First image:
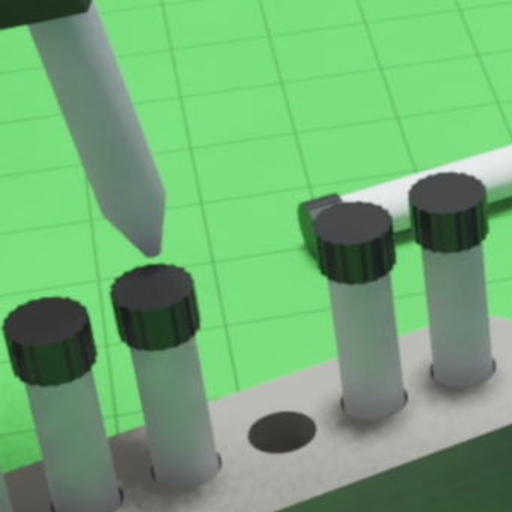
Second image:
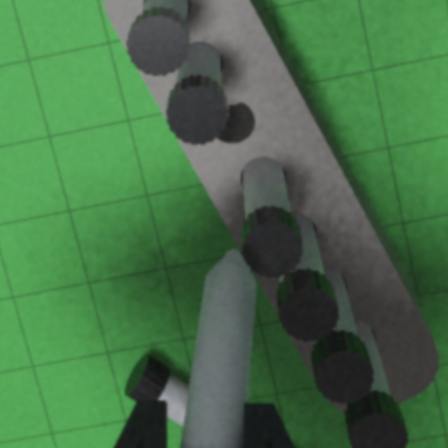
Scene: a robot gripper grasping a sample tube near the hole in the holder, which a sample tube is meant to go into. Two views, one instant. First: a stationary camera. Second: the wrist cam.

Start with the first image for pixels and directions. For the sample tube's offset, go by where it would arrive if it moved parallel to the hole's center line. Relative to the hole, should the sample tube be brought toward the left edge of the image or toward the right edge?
It should be brought toward the right edge.
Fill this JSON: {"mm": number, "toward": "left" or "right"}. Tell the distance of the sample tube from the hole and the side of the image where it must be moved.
{"mm": 14, "toward": "right"}
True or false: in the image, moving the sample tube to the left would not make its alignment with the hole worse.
False
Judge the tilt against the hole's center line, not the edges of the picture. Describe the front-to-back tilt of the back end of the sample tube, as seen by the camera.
Leaning away from the camera
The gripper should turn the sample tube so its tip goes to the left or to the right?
So the tip goes to the left.
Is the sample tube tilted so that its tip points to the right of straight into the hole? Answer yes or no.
yes
